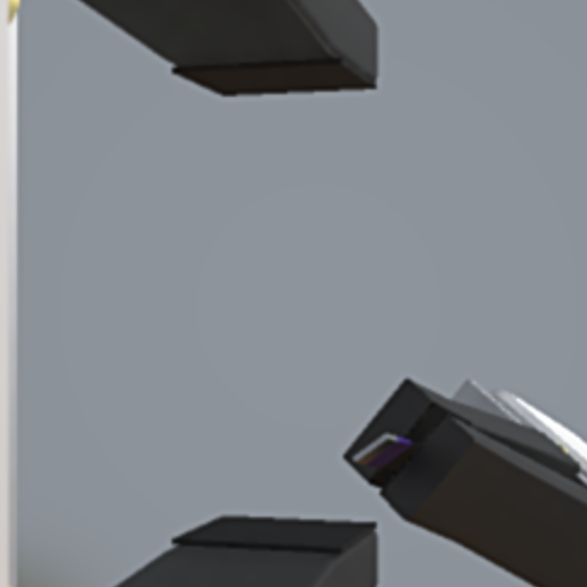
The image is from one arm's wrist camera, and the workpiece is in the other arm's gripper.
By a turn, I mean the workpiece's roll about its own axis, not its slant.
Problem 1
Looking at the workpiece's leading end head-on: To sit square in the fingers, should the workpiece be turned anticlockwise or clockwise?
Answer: Anticlockwise
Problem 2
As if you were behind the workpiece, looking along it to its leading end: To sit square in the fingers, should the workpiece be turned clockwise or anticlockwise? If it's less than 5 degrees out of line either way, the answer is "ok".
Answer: Clockwise
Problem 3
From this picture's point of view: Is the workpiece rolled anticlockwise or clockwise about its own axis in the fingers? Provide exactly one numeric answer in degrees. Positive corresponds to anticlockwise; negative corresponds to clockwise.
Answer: -18.3
